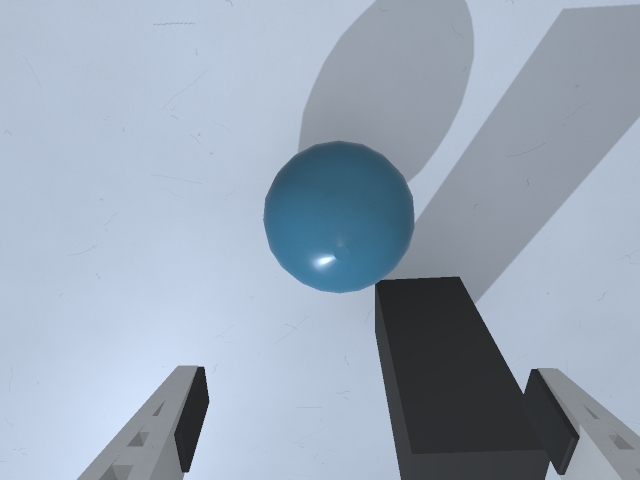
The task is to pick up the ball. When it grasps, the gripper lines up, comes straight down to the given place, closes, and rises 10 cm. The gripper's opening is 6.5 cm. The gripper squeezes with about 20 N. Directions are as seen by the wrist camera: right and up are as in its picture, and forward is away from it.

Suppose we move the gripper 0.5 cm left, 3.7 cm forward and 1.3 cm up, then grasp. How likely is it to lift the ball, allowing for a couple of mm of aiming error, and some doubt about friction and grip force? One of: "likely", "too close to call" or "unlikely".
unlikely

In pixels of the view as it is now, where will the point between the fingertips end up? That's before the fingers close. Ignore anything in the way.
(336, 297)
